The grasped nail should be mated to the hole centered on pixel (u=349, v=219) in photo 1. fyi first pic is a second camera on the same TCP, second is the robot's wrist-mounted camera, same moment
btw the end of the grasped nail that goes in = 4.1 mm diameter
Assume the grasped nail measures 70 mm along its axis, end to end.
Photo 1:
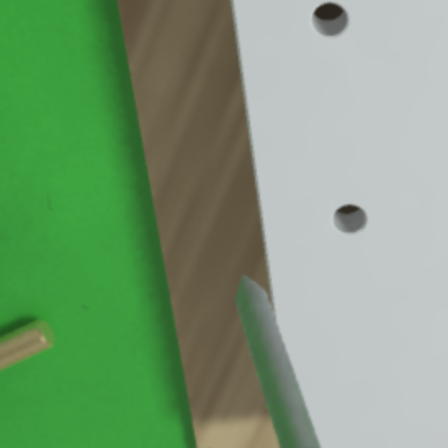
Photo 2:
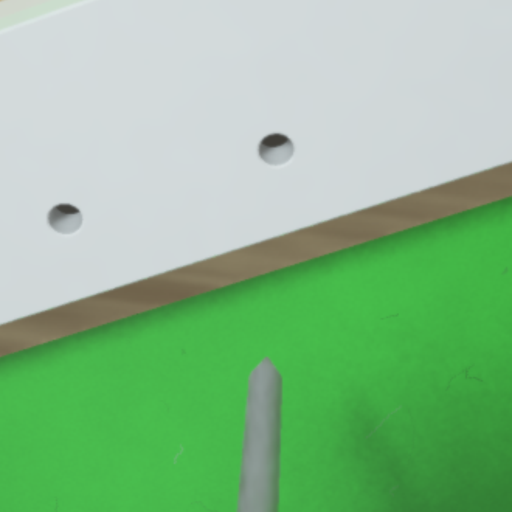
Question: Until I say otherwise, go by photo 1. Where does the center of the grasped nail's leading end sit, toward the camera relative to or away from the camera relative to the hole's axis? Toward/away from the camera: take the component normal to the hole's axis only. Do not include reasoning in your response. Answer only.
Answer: Toward
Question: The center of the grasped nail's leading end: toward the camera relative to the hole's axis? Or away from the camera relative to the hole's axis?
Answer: Toward
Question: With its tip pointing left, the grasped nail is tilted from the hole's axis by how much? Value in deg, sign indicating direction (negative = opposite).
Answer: +9.6
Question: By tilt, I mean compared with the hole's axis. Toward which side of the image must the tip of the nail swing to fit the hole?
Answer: Right
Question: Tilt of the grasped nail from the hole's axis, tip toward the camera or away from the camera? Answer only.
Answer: Away
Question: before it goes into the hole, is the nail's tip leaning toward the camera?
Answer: no
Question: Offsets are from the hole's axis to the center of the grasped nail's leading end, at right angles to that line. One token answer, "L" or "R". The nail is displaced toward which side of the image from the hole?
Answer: L
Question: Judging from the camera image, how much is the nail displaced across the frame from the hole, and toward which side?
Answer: 14.9 mm toward the left
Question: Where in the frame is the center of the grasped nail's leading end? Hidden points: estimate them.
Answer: [243, 276]
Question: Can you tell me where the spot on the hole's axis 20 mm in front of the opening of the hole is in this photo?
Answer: [357, 288]
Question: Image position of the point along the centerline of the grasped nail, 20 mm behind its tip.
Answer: [270, 356]
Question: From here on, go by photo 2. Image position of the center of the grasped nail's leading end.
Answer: [266, 359]
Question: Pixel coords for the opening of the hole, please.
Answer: [276, 150]
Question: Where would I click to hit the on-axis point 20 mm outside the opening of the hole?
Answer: [286, 217]
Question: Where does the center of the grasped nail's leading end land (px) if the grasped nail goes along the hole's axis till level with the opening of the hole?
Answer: [257, 252]
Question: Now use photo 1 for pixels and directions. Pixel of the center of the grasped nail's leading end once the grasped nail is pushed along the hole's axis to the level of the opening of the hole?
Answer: [246, 183]
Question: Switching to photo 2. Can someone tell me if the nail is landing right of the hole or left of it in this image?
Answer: It's landing left of it.
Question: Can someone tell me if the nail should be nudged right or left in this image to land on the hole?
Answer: It should be nudged right.
